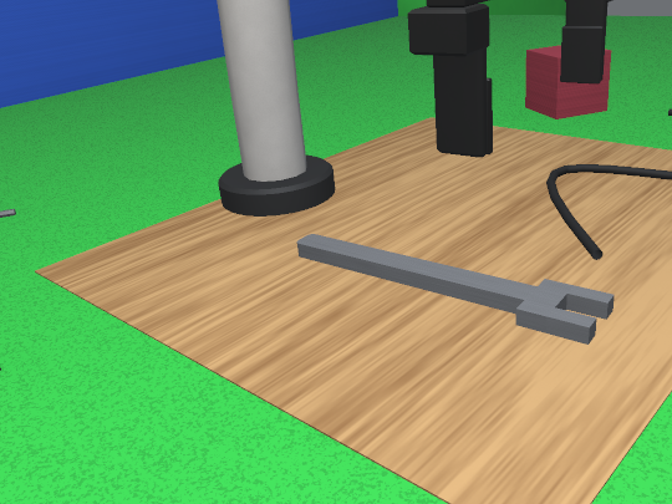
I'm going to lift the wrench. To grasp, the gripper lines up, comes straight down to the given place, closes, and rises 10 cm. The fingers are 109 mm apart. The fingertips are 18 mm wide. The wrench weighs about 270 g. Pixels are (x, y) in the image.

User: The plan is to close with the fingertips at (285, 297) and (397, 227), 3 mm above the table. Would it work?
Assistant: Yes
